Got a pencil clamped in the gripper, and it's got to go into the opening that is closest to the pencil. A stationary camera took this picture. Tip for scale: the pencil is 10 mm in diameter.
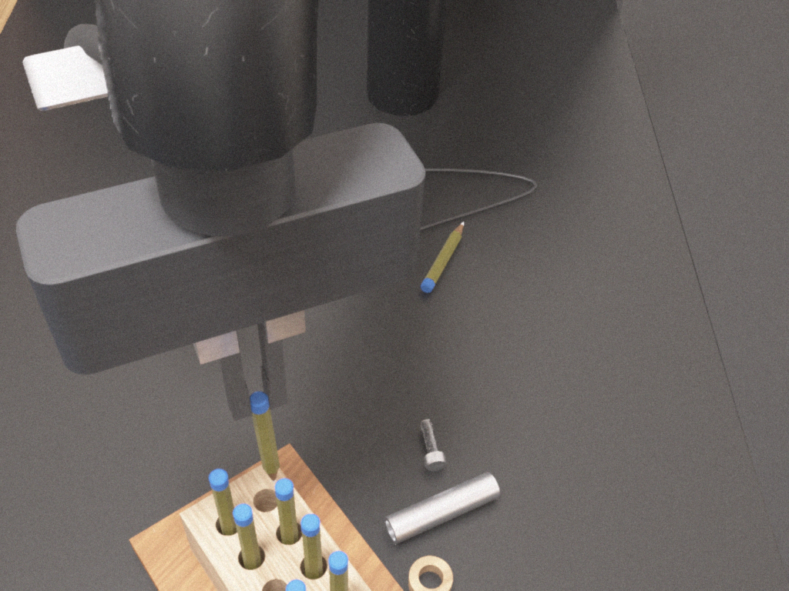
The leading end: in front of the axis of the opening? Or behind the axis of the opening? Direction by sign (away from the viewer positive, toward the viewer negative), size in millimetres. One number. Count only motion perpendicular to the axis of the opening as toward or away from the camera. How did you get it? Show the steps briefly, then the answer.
Leading end at (274, 482), opening at (266, 500)
Gap along the axis ≈ 15.2 mm
Pushed straight in, it lands at (275, 494)
Its miss has a component of 4.2 px away from the viewer
Scale that way ≈ 1.49 px/mm
Offset = 4.2 / 1.49 = 2.8 mm
Answer: +2.8
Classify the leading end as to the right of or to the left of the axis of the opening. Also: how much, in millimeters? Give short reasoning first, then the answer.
Leading end at (274, 482), opening at (266, 500)
Gap along the axis ≈ 15.2 mm
Pushed straight in, it lands at (275, 494)
Its miss has a component of 10.6 px to the right
Scale that way ≈ 1.68 px/mm
Offset = 10.6 / 1.68 = 6.3 mm
Answer: right, 6.3 mm
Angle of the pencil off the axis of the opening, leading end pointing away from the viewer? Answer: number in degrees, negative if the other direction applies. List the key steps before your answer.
Leading end at (274, 482)
50 mm back along its center line: (265, 435)
If it were straight, that would be at (268, 437)
The difference has a component of 2.3 px away from the viewer
At about 1.56 px/mm, that's 2.3 / 1.56 = 1.5 mm
Its top leans asin(1.5 / 50) = 2° that way, so its leading end points toward the viewer
Answer: -2
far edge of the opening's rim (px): (264, 488)
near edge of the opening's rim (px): (267, 512)
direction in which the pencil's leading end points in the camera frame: [0.00, 0.66, 0.75]
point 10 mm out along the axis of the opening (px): (264, 492)
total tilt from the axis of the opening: 2°
